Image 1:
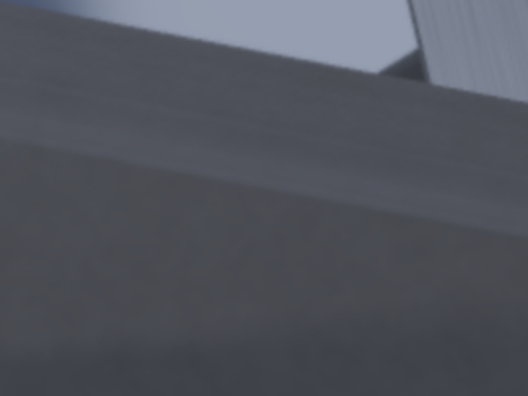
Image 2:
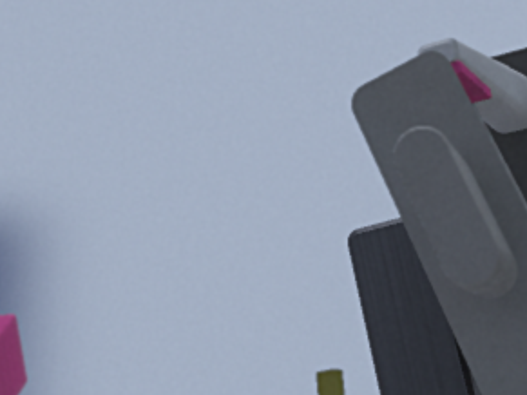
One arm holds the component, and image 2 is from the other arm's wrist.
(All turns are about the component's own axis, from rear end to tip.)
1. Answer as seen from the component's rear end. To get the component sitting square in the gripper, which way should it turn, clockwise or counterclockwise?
counterclockwise

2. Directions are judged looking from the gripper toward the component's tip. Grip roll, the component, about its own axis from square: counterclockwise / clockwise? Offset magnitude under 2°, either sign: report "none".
clockwise

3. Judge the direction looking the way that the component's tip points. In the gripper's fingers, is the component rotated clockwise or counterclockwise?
clockwise
